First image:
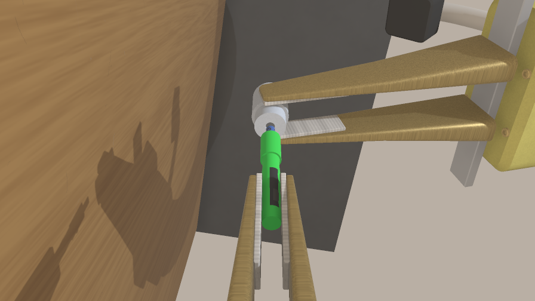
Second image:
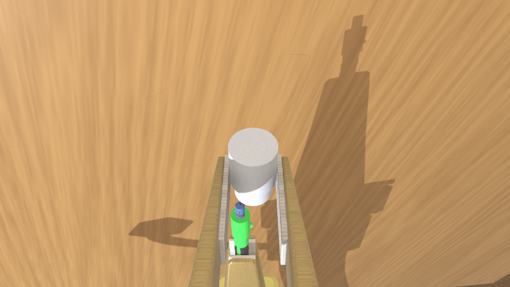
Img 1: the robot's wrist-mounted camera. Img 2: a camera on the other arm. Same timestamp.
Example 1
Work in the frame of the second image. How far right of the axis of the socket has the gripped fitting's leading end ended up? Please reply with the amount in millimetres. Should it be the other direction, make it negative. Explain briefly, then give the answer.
Tip at [239, 205], socket at [253, 190]
Gap along the axis ≈ 11.4 mm
Pushed straight in, it lands at [239, 190]
Its miss has a component of 13.9 px left
Scale that way ≈ 2.44 px/mm
Offset = 13.9 / 2.44 = 5.7 mm
=> -5.7
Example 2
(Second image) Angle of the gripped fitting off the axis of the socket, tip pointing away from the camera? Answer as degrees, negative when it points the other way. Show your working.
Tip at [239, 205]
30 mm back along its center line: [241, 239]
If it were straight, that would be at [241, 238]
The difference has a component of 0.3 px toward the camera
At about 1.87 px/mm, that's 0.3 / 1.87 = 0.2 mm
Its rear end leans asin(0.2 / 30) = 0° that way
=> 0
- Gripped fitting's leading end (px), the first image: [270, 129]
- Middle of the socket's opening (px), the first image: [270, 126]
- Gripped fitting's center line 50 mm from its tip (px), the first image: [271, 204]
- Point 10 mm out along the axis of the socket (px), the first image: [270, 138]
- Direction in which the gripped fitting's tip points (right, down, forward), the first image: [0.00, -0.59, 0.81]
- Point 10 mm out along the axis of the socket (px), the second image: [253, 203]
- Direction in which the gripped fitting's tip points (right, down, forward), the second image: [0.00, -0.65, -0.76]
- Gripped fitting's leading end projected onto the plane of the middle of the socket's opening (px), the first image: [270, 116]
